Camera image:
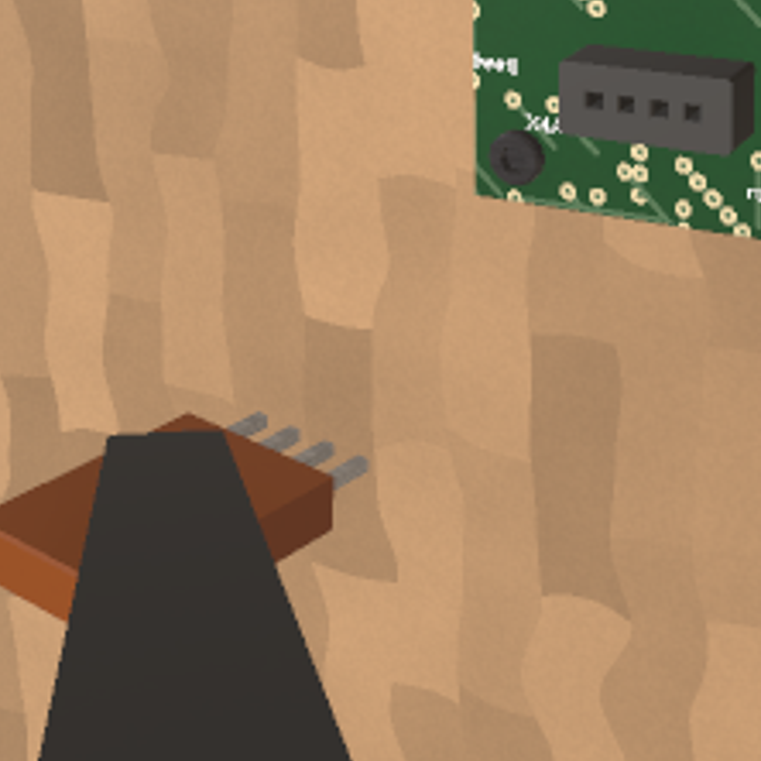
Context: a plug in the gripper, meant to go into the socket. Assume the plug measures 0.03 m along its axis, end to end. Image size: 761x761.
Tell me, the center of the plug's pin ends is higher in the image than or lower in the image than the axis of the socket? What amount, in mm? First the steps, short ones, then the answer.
Tip at (312, 440), socket at (643, 107)
Gap along the axis ≈ 60.8 mm
Pushed straight in, it lands at (596, 210)
Its miss has a component of 111.2 px toward the bottom of the picture
Scale that way ≈ 9.18 px/mm
Offset = 111.2 / 9.18 = 12.1 mm
Answer: 12.1 mm lower
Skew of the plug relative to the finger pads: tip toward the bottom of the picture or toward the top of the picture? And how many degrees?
4° down
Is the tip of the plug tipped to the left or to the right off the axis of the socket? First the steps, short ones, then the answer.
Tip at (312, 440)
20 mm back along its center line: (140, 533)
If it were straight, that would be at (177, 549)
The difference has a component of 41.8 px to the left
At about 12.0 px/mm, that's 41.8 / 12.0 = 3.5 mm
Its tail end leans asin(3.5 / 20) = 10° that way, so its tip points to the right
Answer: right
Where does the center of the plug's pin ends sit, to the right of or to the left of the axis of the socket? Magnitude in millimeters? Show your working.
Tip at (312, 440), socket at (643, 107)
Gap along the axis ≈ 60.8 mm
Pushed straight in, it lands at (596, 210)
Its miss has a component of 42.3 px to the left
Scale that way ≈ 9.35 px/mm
Offset = 42.3 / 9.35 = 4.5 mm
Answer: 4.5 mm left
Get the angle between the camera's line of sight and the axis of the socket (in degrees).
26
